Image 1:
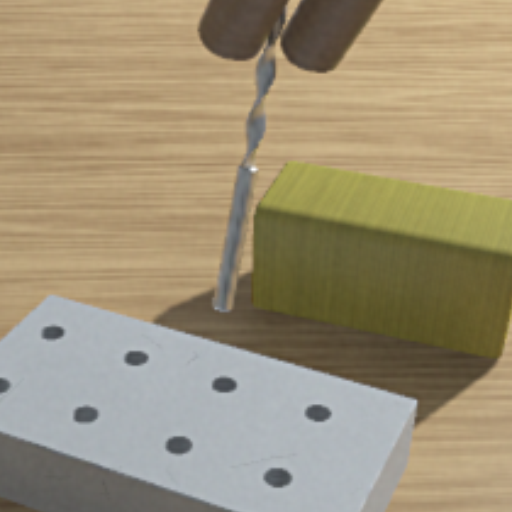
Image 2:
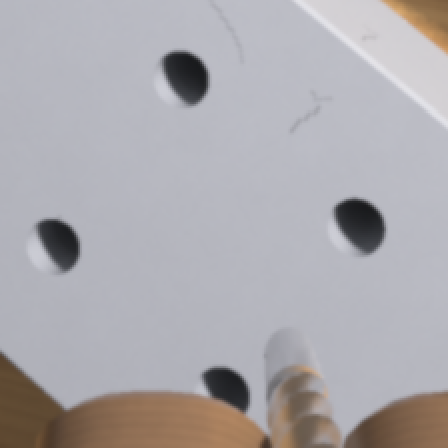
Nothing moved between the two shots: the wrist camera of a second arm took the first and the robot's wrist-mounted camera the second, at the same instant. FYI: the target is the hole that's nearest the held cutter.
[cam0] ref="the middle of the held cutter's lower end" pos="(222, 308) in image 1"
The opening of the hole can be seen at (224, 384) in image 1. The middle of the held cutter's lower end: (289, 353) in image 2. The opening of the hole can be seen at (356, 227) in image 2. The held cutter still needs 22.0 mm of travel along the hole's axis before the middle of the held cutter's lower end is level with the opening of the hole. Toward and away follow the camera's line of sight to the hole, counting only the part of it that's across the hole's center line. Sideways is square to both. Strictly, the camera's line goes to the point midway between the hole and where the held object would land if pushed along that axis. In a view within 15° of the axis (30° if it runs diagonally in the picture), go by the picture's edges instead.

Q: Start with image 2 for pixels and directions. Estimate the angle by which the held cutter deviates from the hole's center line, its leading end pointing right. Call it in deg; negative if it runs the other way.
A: -4

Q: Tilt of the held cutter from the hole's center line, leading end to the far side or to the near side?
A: Far side

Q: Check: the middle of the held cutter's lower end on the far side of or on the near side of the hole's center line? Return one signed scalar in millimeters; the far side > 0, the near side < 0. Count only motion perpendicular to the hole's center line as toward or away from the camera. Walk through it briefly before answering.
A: Image 2: leading end at (289, 353), hole at (356, 227)
Image 1: leading end at (222, 308), hole at (224, 384)
Let g be the gap along the axis, d the offset away from image 2's camera, and s the offset to the right in image 2
s ≈ 0.3 mm
In image 2 it looks 11.2 mm out along the axis: 0.36 g + 0.93 d = 11.2
In image 1 it looks 15.0 mm out along the axis: 0.78 g - 0.6 d - 0.17 s = 15.0
Solving: g = 22.0 mm, d = 3.5 mm
Answer: +3.5

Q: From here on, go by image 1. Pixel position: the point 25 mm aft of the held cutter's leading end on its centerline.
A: (245, 183)

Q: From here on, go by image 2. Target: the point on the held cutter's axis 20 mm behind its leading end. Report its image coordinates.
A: (294, 382)

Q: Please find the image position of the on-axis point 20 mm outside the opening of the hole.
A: (311, 306)

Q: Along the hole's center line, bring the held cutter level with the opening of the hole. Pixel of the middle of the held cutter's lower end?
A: (341, 260)

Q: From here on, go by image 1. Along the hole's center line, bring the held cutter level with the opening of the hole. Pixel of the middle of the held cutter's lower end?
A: (220, 395)

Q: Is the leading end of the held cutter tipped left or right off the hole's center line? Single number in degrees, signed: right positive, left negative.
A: -9
